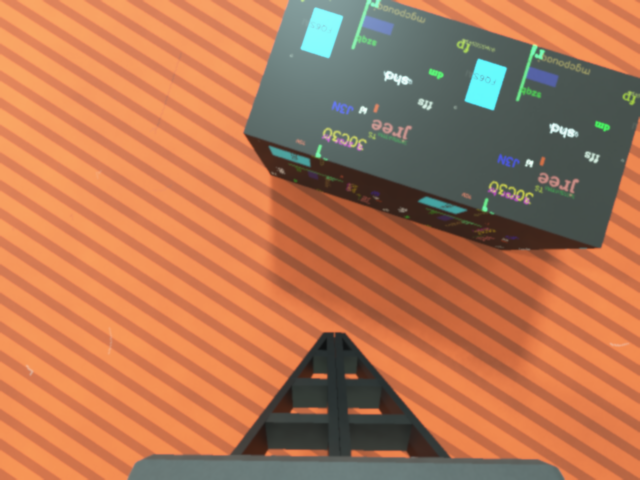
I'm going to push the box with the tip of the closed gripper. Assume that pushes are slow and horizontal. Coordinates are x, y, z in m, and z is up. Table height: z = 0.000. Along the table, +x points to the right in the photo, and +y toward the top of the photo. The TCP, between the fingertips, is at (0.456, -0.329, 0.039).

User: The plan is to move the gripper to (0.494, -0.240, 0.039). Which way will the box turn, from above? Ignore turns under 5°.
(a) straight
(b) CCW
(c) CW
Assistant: a
